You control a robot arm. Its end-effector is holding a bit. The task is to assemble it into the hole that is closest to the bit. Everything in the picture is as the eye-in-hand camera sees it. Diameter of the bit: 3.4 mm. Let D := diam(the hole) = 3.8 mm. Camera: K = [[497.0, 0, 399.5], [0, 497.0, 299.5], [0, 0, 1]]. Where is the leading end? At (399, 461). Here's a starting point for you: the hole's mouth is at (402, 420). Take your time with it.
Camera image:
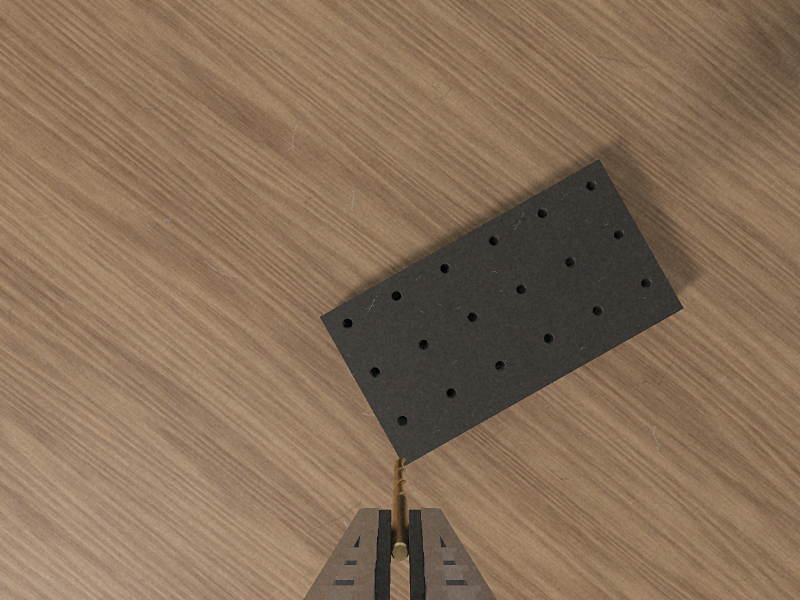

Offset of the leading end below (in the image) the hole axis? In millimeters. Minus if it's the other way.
-3.0

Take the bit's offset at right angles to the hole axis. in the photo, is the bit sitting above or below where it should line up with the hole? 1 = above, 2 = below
1

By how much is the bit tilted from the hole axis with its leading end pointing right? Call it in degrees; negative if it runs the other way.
0

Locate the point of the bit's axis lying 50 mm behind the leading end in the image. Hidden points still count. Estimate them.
(399, 549)

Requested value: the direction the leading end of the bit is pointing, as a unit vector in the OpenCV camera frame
[0.00, 0.00, 1.00]

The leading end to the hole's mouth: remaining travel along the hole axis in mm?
Unclear when looking along the axis: about 46 to 68 mm. A look from the side would help.

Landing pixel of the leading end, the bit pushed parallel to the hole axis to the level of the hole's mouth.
(399, 413)

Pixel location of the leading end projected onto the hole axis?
(404, 471)

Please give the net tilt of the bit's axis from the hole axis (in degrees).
0°

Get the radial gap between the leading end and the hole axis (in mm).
3.2 mm
